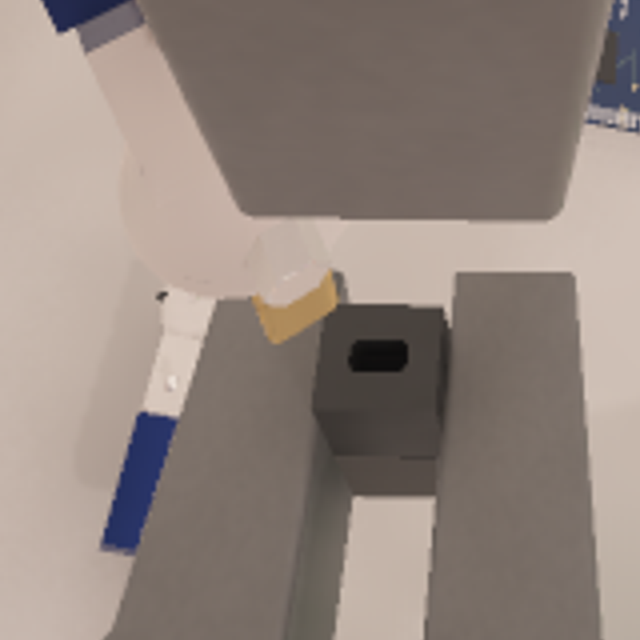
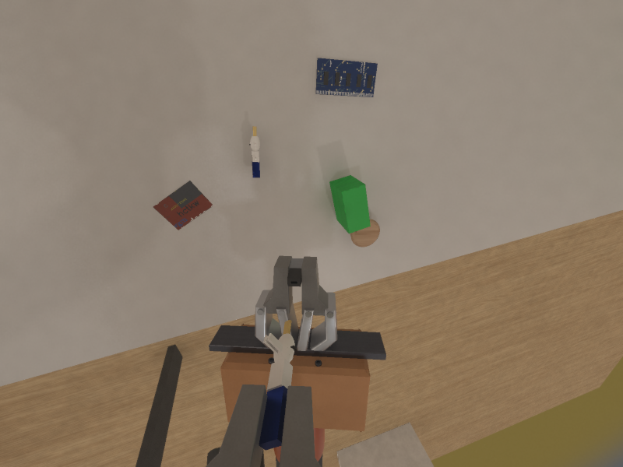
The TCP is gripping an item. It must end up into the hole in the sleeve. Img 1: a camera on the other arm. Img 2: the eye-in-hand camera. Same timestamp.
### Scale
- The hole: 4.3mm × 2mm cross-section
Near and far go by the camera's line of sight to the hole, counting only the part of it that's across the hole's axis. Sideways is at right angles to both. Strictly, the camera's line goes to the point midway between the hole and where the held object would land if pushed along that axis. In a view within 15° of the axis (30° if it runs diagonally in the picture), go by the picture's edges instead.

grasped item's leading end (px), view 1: (301, 311)
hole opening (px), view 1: (378, 356)
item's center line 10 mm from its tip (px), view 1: (276, 240)
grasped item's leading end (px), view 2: (288, 321)
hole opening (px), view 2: (294, 282)
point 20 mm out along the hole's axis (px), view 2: (289, 304)
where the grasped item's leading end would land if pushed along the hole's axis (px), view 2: (294, 289)
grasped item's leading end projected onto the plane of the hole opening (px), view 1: (365, 453)
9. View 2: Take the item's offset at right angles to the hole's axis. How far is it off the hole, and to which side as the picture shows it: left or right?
0.9 mm to the right
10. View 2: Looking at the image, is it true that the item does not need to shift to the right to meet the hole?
Yes
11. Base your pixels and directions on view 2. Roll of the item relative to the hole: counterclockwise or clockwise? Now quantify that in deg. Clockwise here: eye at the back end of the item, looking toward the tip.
32° counterclockwise
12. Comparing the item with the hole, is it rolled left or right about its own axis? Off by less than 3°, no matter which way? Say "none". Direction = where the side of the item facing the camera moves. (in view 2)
left
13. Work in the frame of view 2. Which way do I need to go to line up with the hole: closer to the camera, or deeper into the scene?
Closer to the camera.
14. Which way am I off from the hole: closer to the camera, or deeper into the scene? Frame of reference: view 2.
Deeper into the scene.
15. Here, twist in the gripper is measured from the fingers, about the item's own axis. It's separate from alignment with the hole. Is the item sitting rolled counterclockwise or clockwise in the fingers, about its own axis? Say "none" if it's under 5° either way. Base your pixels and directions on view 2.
counterclockwise
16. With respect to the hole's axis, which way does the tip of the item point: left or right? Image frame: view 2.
left
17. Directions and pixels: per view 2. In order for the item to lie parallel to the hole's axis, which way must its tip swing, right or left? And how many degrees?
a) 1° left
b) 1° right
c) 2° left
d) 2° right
d
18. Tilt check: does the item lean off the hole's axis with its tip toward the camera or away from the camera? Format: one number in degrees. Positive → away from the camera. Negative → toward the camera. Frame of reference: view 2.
1
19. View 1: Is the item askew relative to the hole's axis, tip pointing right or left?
left
